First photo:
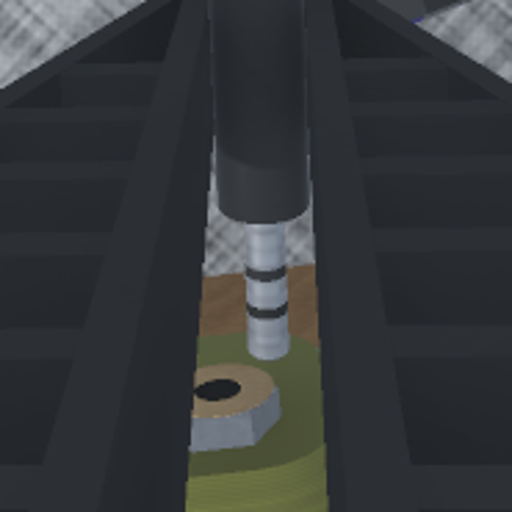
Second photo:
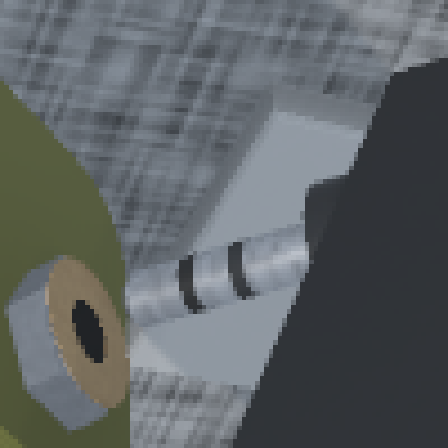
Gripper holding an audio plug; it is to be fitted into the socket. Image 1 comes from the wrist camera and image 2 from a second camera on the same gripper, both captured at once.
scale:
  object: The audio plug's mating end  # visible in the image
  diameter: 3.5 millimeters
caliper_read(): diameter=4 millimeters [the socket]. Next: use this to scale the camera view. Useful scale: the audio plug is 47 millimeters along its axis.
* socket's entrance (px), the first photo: (217, 390)
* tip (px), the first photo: (268, 353)
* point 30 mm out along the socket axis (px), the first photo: (176, 32)
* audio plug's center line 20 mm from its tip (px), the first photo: (261, 135)
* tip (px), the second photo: (132, 301)
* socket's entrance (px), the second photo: (88, 331)
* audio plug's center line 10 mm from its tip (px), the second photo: (272, 261)
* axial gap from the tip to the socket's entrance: 0 mm
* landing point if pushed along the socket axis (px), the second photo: (127, 303)
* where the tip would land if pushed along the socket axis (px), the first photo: (269, 357)
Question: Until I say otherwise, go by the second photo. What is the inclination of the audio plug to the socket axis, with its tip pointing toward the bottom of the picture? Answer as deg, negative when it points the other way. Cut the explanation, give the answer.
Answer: -8
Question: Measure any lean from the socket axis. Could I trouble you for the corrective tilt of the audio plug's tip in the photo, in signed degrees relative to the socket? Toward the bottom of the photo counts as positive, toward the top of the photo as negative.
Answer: +8°
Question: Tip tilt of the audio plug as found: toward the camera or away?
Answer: As found, the tip is tilted 2° away from the camera.
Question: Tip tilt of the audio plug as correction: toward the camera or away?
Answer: As correction, the tip should be tilted 2° toward the camera.
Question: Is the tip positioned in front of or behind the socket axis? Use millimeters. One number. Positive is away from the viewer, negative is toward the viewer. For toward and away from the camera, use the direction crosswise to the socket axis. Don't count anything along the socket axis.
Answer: 7
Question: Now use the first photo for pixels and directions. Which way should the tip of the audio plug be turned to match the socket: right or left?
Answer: Right
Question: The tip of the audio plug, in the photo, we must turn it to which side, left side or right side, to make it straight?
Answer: right
